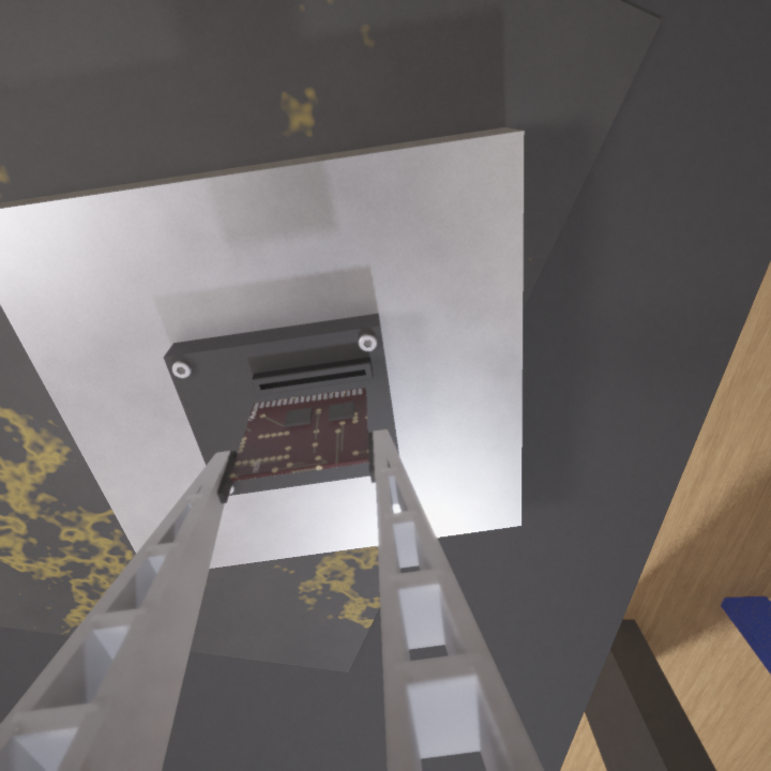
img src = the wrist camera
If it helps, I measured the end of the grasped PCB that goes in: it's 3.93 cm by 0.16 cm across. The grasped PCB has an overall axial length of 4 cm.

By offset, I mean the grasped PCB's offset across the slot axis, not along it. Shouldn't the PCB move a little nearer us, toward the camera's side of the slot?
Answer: No
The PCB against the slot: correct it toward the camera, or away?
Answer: away
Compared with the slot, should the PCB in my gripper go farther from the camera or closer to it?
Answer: It should go farther from the camera.
